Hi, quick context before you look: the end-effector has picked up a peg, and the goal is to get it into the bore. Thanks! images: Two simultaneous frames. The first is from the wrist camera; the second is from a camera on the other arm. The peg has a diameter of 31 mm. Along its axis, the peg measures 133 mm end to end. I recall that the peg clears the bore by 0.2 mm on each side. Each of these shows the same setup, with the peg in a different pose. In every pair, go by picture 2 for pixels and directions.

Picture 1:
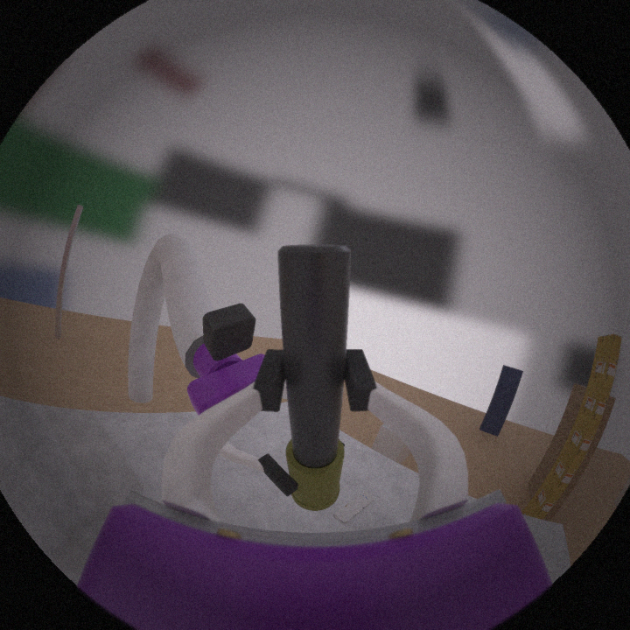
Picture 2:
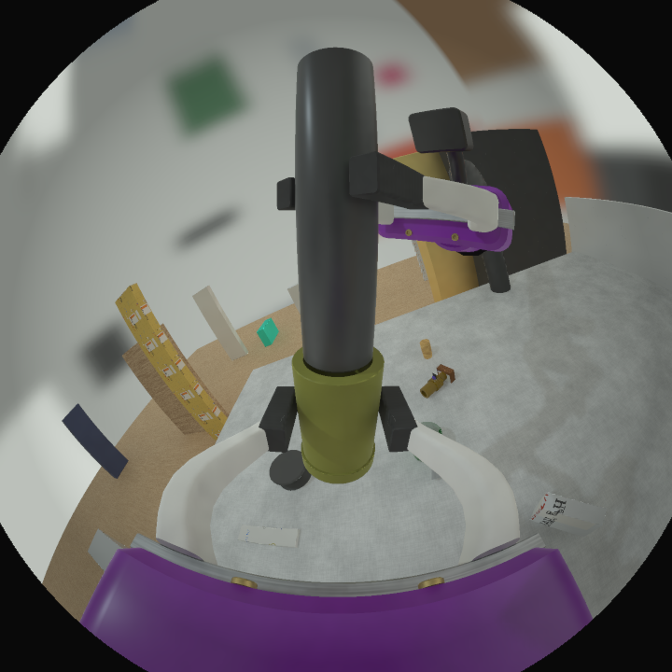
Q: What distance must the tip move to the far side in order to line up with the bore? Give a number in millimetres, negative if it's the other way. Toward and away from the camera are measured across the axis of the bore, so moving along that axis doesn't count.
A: 0

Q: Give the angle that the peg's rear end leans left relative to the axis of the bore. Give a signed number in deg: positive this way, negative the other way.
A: 0

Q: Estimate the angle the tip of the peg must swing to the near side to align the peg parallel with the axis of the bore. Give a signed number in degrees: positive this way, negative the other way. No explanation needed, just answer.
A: 0
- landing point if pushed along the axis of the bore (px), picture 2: (338, 357)
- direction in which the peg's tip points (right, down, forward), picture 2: [0.01, 0.90, 0.43]

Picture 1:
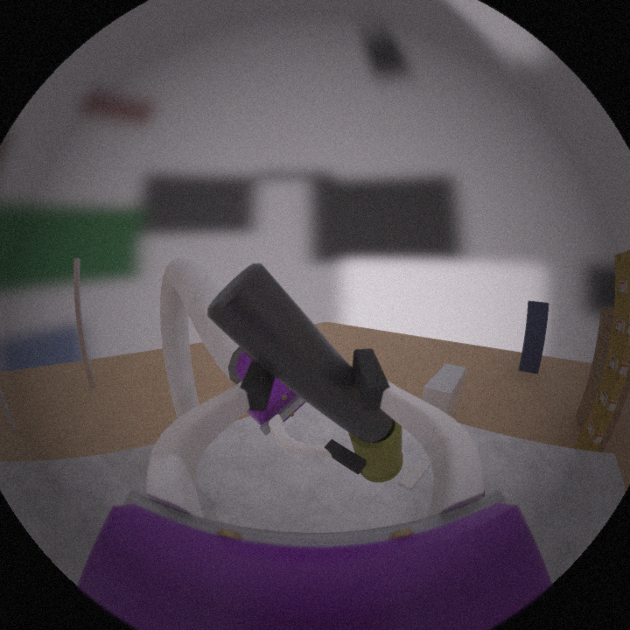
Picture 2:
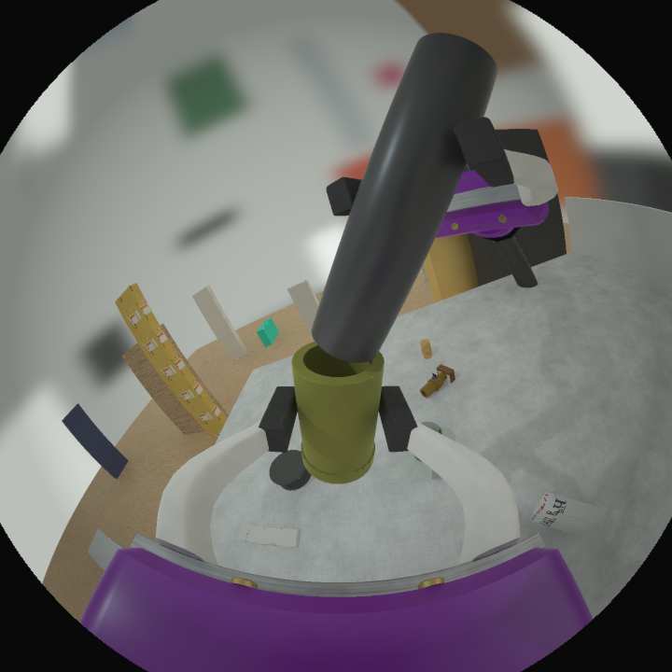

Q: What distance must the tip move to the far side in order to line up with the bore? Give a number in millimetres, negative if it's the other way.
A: -1

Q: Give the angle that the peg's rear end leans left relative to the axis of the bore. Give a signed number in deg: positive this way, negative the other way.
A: -18

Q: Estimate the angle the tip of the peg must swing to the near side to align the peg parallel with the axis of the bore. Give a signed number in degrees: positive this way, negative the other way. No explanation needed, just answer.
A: 10
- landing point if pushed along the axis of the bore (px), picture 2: (344, 355)
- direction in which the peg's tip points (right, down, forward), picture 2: [-0.30, 0.78, 0.55]
